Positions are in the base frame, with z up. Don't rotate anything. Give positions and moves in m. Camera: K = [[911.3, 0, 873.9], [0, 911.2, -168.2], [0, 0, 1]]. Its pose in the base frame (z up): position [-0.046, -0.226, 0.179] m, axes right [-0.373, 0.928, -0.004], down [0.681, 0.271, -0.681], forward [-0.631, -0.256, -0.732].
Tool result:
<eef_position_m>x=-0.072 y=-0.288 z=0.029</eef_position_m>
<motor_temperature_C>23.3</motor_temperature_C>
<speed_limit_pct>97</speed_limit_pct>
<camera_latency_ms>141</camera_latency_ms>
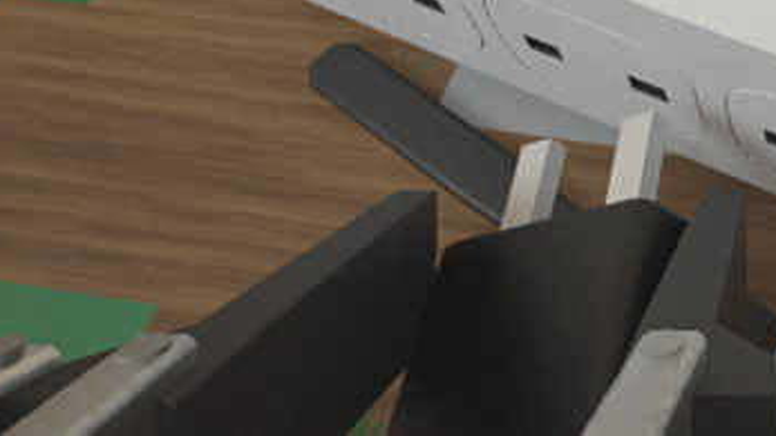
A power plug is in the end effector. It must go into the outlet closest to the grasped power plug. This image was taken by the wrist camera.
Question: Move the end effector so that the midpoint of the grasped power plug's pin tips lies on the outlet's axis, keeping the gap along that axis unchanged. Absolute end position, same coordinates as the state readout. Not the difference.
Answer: x=-0.072 y=-0.295 z=0.029
